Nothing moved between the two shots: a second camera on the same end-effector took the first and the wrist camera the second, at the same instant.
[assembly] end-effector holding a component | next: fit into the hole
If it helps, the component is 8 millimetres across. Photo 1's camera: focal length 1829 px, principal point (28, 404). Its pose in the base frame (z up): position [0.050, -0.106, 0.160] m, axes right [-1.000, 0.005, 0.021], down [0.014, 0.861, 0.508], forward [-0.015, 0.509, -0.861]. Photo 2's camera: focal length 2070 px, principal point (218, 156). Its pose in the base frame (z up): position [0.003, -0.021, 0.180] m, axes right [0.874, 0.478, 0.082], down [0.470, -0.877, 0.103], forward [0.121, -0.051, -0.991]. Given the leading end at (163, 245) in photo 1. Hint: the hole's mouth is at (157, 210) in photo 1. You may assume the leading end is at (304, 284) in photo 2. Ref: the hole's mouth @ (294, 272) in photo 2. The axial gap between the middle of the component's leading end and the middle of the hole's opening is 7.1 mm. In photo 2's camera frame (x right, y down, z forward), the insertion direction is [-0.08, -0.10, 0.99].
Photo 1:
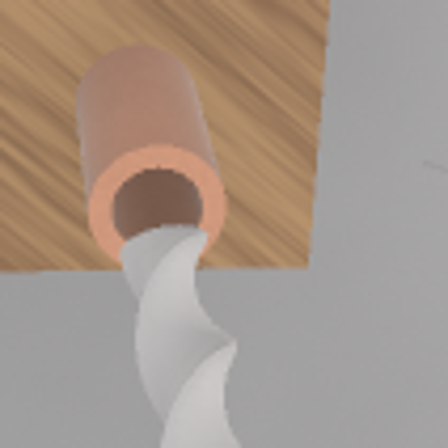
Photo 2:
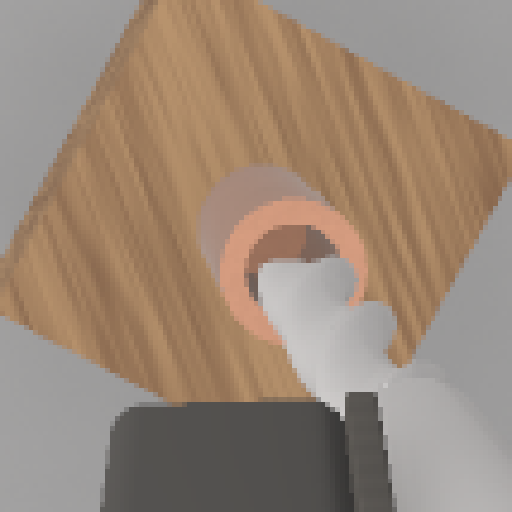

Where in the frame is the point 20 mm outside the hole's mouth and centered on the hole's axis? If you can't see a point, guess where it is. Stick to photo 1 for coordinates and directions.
(176, 311)
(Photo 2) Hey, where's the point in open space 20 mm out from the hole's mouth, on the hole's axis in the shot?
(325, 314)
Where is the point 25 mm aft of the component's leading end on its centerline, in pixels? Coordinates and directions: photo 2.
(344, 343)
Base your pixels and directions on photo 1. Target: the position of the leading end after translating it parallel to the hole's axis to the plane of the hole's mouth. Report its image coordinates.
(157, 211)
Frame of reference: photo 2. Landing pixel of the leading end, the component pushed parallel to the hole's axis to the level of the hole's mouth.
(294, 270)
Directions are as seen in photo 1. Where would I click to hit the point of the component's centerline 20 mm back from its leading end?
(187, 353)
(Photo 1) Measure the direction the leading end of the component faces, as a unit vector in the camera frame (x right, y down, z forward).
[-0.03, -0.50, 0.86]
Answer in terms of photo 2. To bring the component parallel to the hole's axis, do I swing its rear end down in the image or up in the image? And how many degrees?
0.0 degrees
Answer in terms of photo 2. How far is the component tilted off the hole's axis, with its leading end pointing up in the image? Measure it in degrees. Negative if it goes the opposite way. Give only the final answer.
0.0
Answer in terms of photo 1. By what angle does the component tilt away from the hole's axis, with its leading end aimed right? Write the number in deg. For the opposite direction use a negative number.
-0.6
